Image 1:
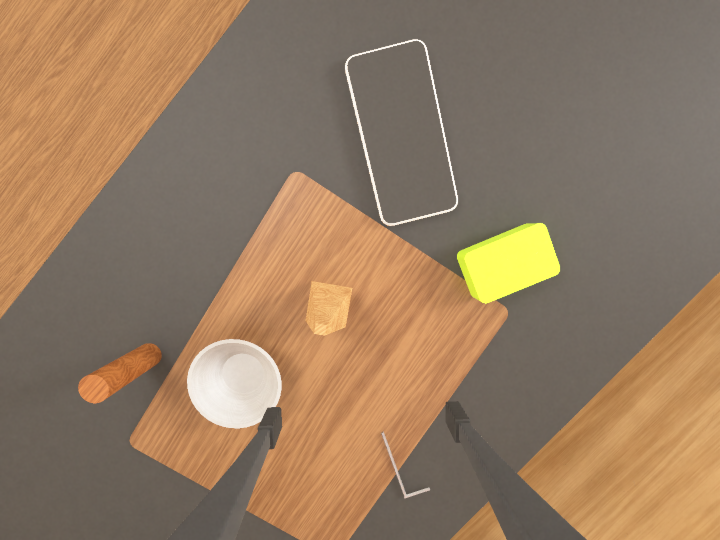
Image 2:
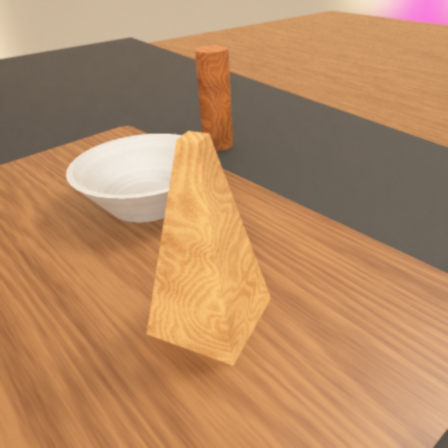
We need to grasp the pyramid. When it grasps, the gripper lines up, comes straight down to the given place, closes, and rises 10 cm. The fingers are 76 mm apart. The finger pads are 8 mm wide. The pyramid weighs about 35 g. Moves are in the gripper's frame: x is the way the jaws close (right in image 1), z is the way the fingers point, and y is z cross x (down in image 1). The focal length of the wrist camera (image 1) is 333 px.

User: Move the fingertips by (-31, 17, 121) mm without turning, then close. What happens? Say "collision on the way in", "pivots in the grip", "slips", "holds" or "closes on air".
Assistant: closes on air

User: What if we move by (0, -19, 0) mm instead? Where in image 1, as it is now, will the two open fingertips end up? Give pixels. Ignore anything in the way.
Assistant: (279, 377) and (445, 372)

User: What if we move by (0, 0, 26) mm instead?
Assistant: (292, 390) and (432, 385)
